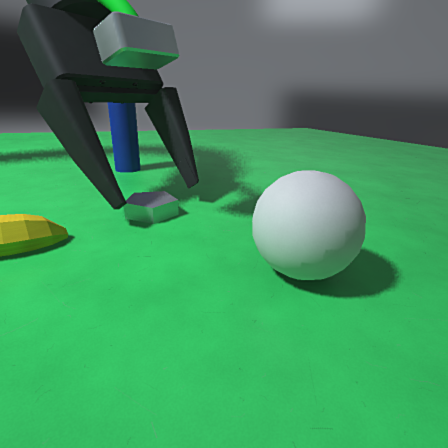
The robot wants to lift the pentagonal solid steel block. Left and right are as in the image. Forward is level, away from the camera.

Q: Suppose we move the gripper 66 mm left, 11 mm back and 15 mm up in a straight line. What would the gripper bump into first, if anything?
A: Nothing
